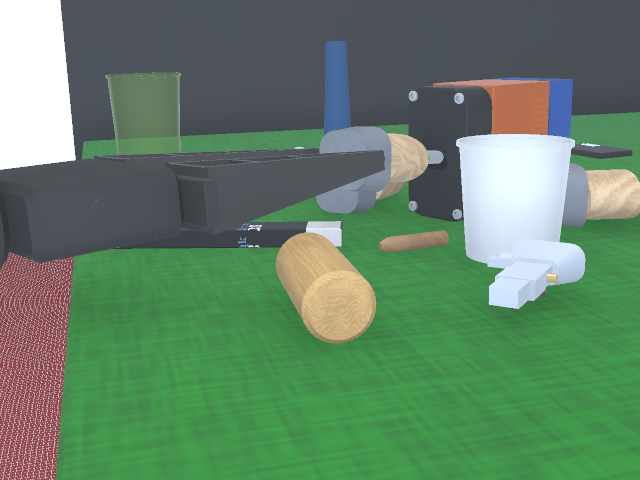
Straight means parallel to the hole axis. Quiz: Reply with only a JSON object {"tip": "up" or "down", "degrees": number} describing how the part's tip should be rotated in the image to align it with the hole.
{"tip": "up", "degrees": 3}
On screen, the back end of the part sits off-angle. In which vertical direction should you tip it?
Down
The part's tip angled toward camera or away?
away
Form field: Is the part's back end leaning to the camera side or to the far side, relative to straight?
The back end leans 12° to the camera side.
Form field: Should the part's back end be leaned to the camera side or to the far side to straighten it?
The back end should be leaned 12° to the far side.
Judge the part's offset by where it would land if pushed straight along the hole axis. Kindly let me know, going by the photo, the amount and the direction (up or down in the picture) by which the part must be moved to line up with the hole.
Down, 3.2 mm
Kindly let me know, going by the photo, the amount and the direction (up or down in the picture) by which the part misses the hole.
Up, 3.2 mm
